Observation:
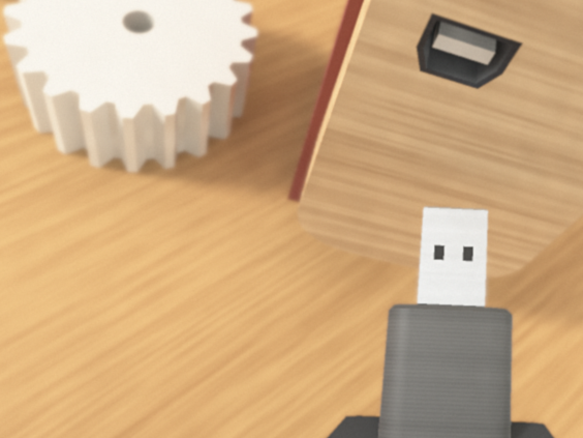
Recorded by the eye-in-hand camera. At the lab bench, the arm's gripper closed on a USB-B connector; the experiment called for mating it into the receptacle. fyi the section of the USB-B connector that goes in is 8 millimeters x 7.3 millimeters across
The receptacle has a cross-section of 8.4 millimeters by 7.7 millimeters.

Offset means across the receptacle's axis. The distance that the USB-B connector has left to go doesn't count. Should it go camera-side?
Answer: Yes.
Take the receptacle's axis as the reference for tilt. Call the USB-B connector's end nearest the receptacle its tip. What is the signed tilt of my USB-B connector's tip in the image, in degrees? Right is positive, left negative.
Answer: -4°
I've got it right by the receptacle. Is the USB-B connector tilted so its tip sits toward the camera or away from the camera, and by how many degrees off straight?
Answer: Tip toward the camera, 15°
